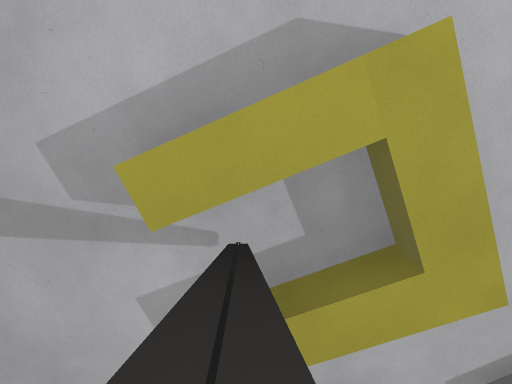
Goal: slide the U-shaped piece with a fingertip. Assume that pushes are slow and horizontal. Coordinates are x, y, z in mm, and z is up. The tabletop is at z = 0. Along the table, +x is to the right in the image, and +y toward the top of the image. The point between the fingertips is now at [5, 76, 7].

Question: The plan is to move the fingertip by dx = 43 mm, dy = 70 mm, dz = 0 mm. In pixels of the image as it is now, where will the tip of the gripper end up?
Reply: [358, 72]

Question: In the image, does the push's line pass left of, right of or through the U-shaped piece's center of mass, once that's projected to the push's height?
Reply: Left of it

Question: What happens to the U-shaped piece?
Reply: It slides, and turns clockwise by about 25° (seen from above).

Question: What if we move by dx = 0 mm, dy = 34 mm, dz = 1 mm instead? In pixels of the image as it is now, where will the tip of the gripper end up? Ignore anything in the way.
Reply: [237, 171]

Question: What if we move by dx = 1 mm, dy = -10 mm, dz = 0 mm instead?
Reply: [241, 269]
